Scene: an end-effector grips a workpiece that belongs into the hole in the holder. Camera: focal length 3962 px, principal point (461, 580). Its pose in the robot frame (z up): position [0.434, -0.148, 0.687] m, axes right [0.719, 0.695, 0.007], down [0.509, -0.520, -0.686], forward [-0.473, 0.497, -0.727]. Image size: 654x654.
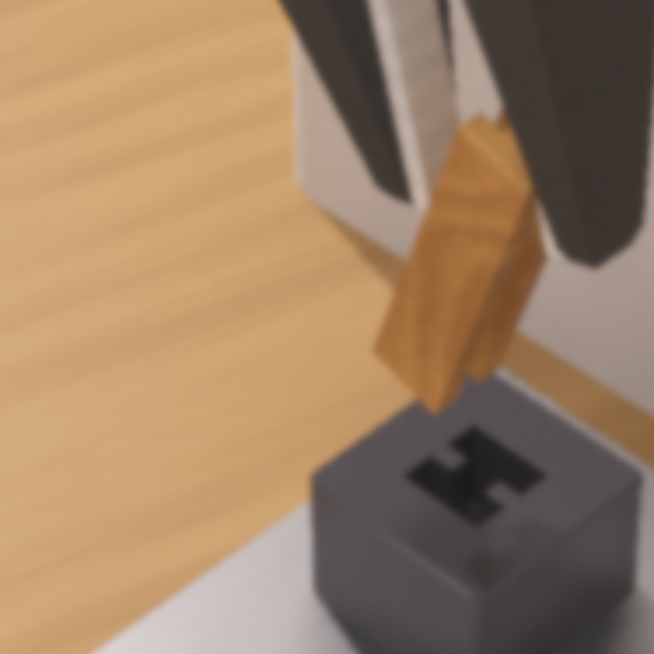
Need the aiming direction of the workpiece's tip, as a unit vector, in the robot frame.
[-0.31, 0.01, -0.95]
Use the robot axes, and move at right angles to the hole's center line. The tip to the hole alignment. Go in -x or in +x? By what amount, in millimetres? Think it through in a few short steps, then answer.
Move right ≈ 3.3 mm, along [0.72, 0.69, 0.00]
Move away from the camera ≈ -3.1 mm, along [-0.69, 0.72, 0.00]
x: 3.3 × 0.72 + -3.1 × -0.69 = 4.5 mm
Answer: 4.5 mm +x
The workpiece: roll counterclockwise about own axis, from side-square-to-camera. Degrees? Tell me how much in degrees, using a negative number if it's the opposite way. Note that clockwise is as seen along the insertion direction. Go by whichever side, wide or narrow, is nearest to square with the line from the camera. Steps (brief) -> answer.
Across its tip, its midline runs from (403, 329) to (466, 393)
Square to the camera, that would run from (392, 343) to (478, 379)
So it's rolled about 27° clockwise
Answer: -27
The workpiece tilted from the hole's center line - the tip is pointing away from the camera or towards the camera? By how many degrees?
13° away
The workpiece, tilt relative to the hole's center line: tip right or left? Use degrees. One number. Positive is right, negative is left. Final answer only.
-13
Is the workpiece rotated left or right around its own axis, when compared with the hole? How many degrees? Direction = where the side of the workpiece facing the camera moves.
0°
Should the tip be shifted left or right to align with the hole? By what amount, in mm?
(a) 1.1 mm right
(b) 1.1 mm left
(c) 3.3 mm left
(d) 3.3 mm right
d
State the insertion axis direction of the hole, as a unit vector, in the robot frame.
[0.00, 0.00, -1.00]
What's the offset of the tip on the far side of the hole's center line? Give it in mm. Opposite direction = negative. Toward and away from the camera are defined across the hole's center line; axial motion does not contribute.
3.1
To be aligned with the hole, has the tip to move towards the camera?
yes
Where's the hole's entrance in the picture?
(476, 474)
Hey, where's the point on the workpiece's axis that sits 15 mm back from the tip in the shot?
(479, 253)
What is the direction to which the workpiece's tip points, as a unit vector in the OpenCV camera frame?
[-0.23, 0.49, 0.84]
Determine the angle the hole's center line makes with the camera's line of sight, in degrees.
45
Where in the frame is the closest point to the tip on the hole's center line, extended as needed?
(477, 389)
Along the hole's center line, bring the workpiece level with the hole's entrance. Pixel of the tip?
(434, 446)
